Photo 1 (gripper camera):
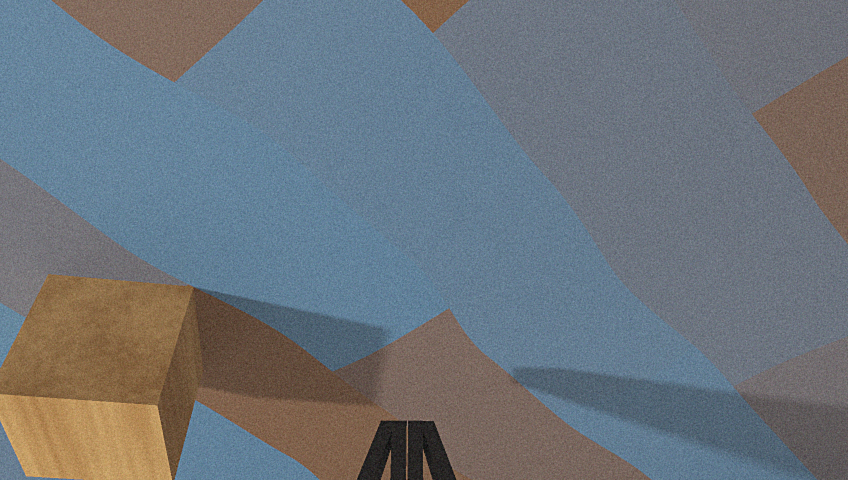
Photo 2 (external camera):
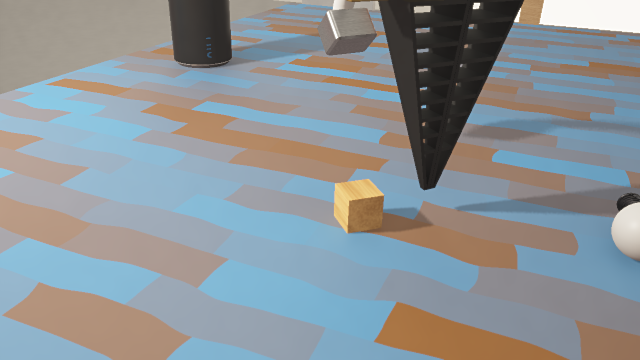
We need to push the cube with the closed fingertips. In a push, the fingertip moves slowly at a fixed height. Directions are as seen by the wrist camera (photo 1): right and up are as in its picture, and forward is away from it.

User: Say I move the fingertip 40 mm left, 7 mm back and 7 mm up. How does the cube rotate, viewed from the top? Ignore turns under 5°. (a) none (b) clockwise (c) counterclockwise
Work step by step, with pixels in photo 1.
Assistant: The push goes from (407, 428) to (120, 388).
In photo 1, it goes mostly left.
The center of mass is at (111, 380). Projected to the push's height, it's at (101, 406).
The push's line passes above the center of mass.
Pushing left, above the center of mass, turns it counterclockwise.
Answer: c

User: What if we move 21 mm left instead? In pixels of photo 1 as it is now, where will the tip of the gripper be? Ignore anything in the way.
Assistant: (267, 428)
